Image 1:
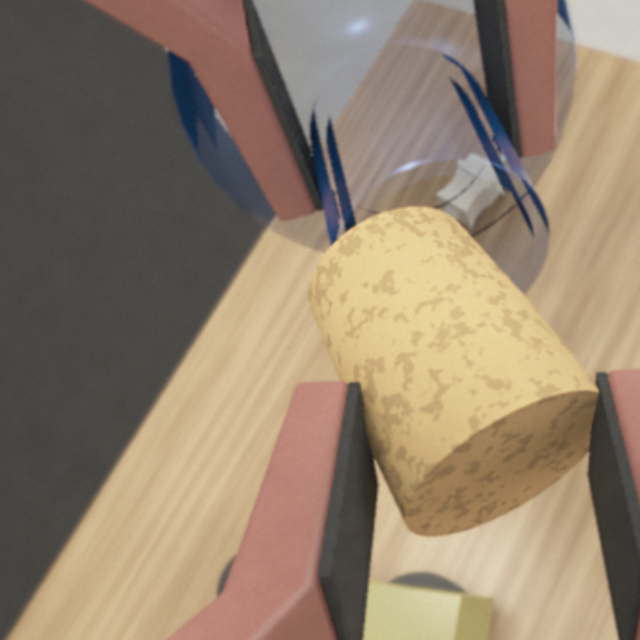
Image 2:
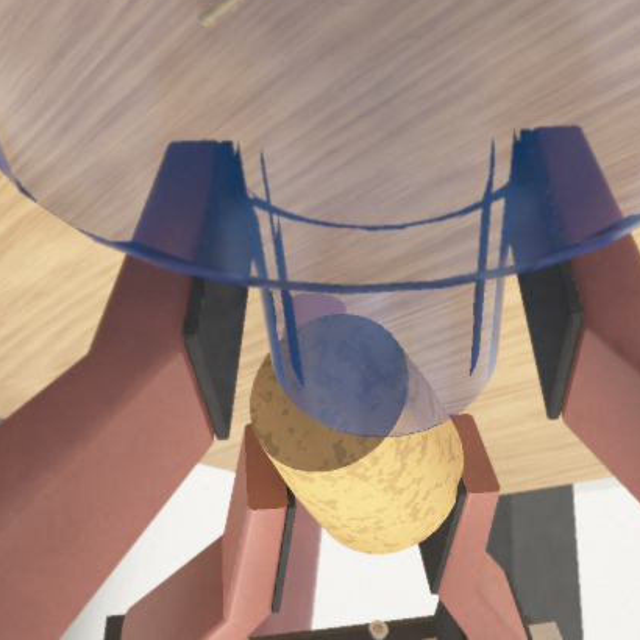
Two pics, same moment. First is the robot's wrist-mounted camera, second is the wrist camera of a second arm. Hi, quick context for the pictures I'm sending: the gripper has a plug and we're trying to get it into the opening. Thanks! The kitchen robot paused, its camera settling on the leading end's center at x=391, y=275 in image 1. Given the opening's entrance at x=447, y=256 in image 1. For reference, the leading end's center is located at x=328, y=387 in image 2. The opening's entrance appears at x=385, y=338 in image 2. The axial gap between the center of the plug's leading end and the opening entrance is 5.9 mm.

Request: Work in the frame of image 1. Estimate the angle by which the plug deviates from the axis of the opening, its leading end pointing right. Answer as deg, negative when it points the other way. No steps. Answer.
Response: -13
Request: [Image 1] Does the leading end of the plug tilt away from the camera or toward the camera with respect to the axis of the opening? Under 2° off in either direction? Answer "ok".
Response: Toward
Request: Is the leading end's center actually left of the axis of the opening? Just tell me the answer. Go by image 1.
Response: Yes
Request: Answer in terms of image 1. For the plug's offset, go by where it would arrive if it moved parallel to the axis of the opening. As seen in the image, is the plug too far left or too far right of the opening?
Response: Too far left
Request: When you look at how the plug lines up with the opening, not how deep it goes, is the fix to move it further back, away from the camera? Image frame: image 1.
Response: Yes
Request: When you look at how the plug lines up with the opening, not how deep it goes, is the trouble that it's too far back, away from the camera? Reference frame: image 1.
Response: No
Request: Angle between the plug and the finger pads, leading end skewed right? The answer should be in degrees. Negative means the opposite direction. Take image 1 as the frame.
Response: -26
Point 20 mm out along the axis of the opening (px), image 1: x=477, y=341
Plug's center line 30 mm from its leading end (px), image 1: x=488, y=430
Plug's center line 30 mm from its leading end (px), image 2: x=376, y=454
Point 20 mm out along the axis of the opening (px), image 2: x=388, y=415
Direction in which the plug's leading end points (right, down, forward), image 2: [-0.20, -0.64, -0.74]
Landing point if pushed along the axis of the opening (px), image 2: x=325, y=363
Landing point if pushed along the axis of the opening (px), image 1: x=385, y=251
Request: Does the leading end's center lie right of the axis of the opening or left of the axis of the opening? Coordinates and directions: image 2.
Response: Left
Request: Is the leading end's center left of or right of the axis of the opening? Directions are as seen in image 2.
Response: Left
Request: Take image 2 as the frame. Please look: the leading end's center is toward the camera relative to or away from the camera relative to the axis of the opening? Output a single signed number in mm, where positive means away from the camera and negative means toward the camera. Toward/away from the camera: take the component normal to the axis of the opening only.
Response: -3.6
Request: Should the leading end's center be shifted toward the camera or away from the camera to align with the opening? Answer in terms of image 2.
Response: Away
